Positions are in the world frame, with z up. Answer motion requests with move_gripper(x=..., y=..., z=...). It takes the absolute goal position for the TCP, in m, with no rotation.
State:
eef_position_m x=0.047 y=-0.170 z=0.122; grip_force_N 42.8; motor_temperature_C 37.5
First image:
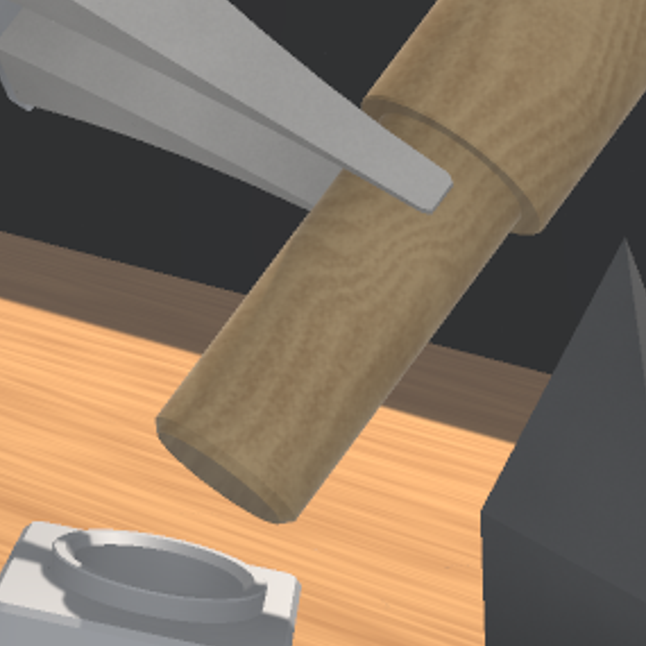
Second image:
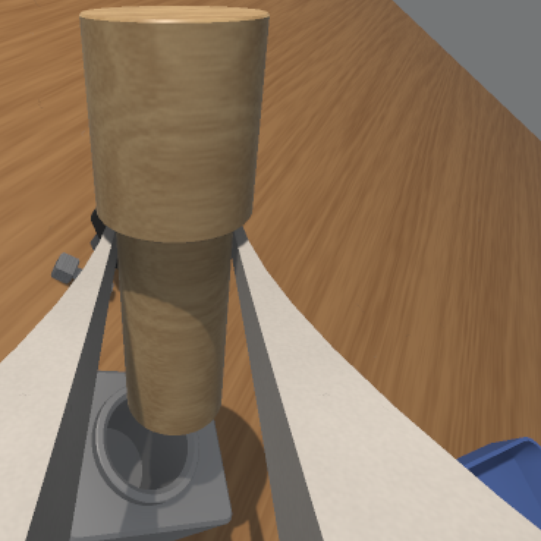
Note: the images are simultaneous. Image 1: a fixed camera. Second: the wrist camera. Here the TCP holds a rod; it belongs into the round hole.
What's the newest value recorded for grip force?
42.8 N
